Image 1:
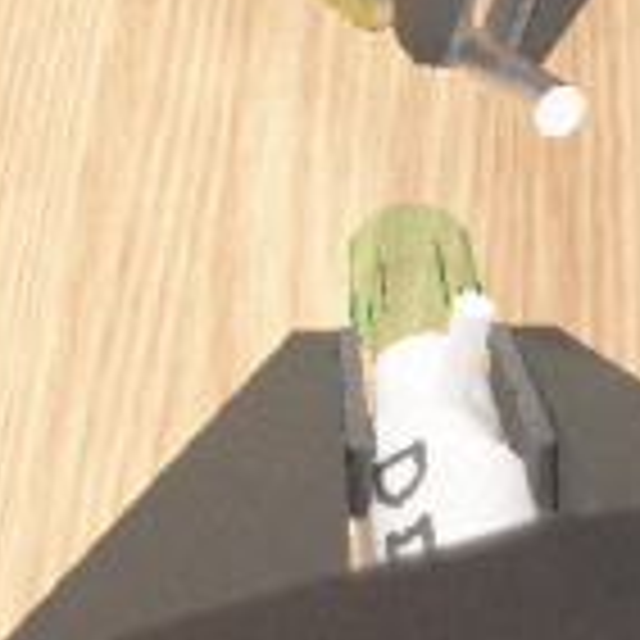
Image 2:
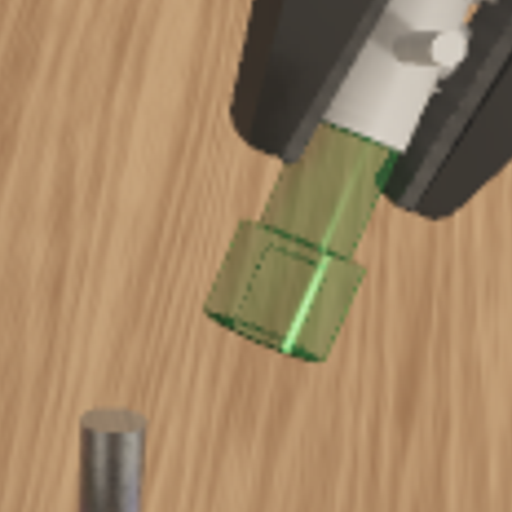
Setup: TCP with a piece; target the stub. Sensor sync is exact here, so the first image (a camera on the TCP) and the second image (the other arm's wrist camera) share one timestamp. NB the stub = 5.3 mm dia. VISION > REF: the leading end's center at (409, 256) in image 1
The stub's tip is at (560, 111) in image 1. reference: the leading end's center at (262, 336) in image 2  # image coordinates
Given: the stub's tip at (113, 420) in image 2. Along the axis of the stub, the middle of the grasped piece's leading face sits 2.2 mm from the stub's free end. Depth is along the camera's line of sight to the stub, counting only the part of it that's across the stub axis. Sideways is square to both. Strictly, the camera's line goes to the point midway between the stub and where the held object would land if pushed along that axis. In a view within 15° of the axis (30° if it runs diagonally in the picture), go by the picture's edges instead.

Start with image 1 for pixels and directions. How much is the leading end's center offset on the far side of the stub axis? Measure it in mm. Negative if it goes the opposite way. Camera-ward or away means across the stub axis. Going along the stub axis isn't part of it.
-5

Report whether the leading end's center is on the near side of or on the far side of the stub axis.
Near side

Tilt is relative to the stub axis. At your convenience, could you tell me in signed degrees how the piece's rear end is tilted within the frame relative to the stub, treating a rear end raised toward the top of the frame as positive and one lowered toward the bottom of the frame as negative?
-16°

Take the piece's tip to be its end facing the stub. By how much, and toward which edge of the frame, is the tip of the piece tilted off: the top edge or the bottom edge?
16° toward the top edge

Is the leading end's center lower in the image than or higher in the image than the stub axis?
Lower

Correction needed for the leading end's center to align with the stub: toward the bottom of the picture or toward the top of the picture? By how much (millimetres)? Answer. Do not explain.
Up, 20 mm

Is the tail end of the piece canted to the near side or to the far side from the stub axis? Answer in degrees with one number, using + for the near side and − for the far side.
15

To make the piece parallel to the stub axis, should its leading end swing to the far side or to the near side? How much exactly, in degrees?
Near side, 15°

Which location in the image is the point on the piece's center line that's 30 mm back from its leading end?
(442, 479)

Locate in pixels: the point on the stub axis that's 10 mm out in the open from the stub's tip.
(621, 151)

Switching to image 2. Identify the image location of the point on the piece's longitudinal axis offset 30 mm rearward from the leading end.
(403, 13)

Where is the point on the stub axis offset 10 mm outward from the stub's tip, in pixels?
(117, 298)

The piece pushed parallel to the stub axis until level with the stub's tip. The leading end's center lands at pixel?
(261, 360)

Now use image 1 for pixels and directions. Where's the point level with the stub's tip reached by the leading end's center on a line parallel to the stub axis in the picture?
(399, 245)
